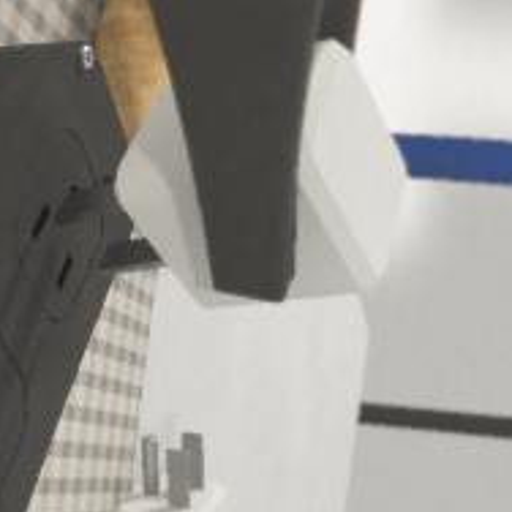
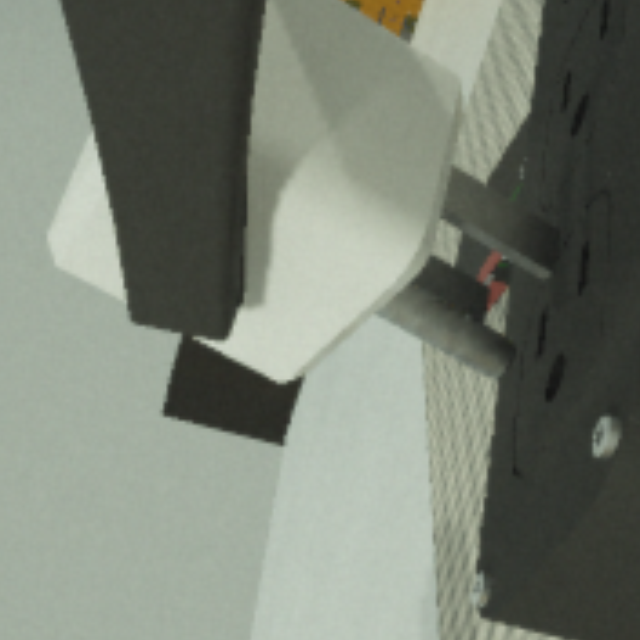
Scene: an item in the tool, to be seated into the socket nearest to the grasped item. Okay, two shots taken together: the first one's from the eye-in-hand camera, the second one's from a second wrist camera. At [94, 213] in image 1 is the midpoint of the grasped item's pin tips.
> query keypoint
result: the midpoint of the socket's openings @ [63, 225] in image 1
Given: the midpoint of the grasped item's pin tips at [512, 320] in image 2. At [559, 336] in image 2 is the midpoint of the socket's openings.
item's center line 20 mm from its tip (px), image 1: [191, 193]
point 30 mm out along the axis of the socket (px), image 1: [230, 231]
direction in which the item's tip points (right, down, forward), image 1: [-0.88, 0.02, 0.47]
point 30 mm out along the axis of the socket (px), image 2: [305, 268]
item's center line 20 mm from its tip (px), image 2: [363, 233]
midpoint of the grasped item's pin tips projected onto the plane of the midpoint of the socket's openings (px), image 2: [565, 334]
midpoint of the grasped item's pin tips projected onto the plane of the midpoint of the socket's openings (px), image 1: [62, 212]
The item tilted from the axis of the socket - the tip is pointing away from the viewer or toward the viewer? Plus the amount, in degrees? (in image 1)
15° away
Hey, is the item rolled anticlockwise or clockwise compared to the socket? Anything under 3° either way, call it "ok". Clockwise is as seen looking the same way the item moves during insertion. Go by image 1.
ok
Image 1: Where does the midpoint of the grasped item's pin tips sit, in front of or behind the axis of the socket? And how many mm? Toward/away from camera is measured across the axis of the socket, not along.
0.6 mm in front
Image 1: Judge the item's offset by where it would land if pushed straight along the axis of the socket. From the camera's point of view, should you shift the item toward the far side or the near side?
The far side
